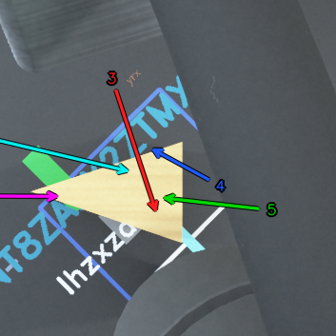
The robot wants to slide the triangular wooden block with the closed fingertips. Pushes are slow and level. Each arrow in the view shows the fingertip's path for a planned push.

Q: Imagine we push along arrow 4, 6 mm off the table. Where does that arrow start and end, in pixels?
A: From (208, 179) to (153, 149)

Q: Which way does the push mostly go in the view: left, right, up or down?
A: left

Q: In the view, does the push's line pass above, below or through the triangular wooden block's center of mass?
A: Above it

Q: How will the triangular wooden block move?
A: It slides, and turns counterclockwise by about 30° (seen from above).
